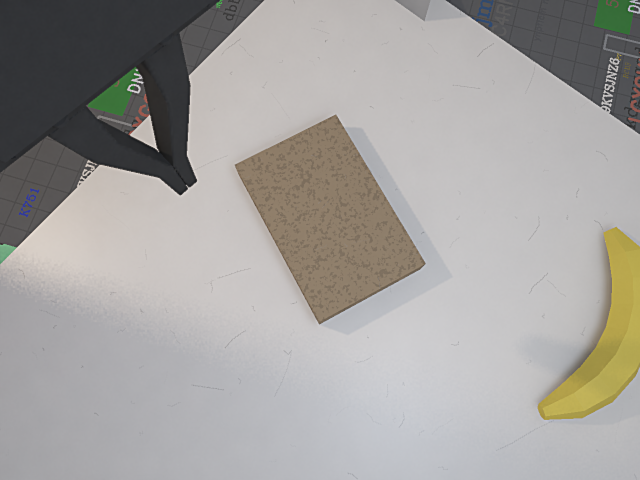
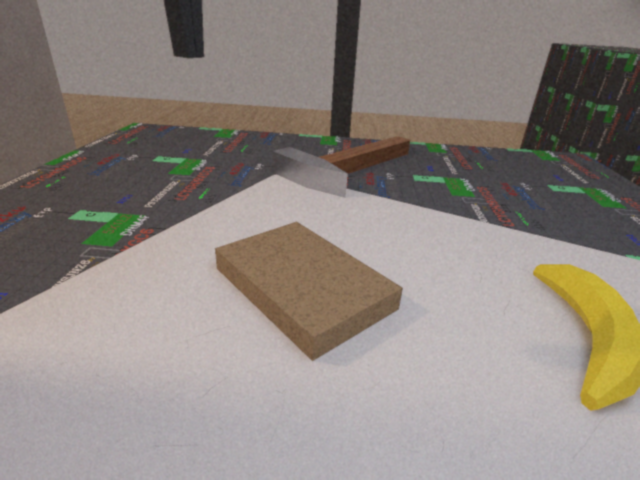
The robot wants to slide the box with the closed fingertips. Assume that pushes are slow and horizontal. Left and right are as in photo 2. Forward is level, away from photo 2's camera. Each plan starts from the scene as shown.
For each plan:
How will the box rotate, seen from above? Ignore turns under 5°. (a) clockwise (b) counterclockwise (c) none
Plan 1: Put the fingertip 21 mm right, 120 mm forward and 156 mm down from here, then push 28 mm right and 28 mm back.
a
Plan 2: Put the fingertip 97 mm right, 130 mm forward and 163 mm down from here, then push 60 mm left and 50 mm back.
b
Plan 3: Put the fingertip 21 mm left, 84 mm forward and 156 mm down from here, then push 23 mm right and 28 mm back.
b
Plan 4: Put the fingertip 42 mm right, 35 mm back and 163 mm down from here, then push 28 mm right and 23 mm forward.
b
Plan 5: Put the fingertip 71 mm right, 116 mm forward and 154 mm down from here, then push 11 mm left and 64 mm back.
b
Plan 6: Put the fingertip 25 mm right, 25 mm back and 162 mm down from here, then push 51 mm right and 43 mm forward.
b
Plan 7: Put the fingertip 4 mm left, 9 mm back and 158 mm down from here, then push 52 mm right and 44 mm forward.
c
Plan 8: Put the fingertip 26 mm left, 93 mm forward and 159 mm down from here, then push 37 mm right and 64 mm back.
b
